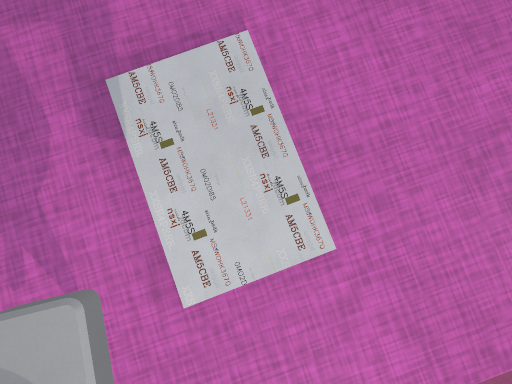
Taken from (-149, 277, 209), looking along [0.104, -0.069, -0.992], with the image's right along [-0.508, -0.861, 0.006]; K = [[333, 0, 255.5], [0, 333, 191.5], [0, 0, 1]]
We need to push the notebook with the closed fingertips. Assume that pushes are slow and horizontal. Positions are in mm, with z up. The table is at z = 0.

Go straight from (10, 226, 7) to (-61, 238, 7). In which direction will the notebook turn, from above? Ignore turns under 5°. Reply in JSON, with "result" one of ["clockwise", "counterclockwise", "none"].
{"result": "clockwise"}
